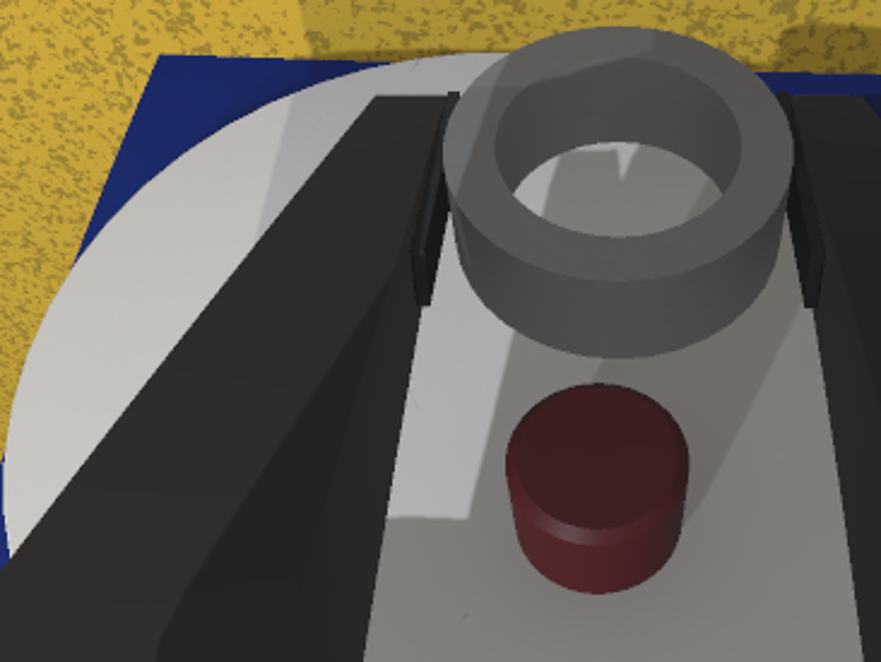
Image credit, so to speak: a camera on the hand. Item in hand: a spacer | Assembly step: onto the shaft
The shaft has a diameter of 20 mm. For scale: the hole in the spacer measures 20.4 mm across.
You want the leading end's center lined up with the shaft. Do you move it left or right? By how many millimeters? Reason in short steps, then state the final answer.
Leading end at (617, 224), shaft at (597, 456)
Gap along the axis ≈ 32.2 mm
Pushed straight on, it lands at (616, 399)
Its miss has a component of 19.8 px right
Scale that way ≈ 9.21 px/mm
Offset = 19.8 / 9.21 = 2.1 mm
Final answer: left, 2.1 mm
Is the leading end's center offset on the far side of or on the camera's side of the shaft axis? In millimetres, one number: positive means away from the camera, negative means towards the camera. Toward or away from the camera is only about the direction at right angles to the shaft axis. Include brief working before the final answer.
Leading end at (617, 224), shaft at (597, 456)
Gap along the axis ≈ 32.2 mm
Pushed straight on, it lands at (616, 399)
Its miss has a component of 56.9 px away from the camera
Scale that way ≈ 8.0 px/mm
Offset = 56.9 / 8.0 = 7.1 mm
Final answer: +7.1
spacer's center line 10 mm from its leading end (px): (618, 148)
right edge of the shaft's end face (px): (677, 455)
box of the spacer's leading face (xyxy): [455, 111, 779, 359]
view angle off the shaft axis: 26°
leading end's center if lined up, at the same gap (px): (593, 291)
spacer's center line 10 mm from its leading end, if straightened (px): (618, 151)
